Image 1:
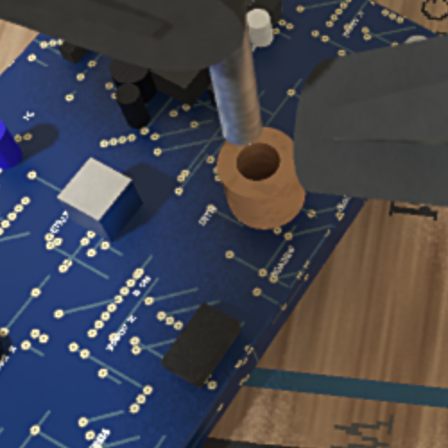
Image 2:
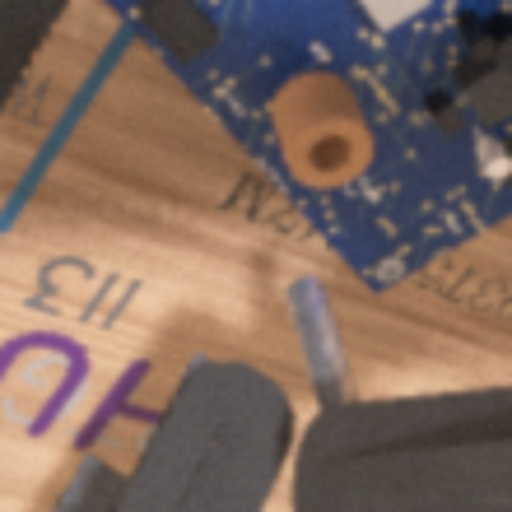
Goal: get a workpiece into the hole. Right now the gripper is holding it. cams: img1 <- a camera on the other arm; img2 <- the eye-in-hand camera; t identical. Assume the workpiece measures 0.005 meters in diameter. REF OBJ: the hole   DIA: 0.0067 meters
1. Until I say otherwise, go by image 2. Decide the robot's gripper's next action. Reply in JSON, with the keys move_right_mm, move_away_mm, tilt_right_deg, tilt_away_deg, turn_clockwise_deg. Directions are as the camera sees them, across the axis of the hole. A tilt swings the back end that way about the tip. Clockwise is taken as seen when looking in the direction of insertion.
{"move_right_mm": 9.3, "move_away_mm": 5.5, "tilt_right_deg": 0, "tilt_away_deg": -3, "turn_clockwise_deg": 0}
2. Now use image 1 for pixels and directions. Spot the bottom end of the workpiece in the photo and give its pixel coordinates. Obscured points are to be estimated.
(242, 129)
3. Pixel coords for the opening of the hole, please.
(258, 161)
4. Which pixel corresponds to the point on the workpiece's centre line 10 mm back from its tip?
(235, 86)
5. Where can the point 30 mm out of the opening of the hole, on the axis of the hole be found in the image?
(230, 56)
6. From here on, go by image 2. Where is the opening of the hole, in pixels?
(330, 154)
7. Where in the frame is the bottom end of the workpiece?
(303, 290)
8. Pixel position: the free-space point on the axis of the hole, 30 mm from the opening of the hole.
(385, 298)
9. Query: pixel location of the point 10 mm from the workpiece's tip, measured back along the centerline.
(322, 350)
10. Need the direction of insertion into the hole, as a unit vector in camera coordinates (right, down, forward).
[-0.25, -0.77, 0.59]
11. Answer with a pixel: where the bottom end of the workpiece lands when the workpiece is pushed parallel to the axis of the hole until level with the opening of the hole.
(258, 147)
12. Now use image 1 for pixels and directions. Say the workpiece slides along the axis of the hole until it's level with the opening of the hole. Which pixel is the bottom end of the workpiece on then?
(268, 224)
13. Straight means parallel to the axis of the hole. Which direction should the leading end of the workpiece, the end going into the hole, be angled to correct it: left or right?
right
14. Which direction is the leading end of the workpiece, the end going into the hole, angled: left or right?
left
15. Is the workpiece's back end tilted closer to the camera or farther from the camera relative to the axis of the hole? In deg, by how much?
1.0 degrees farther
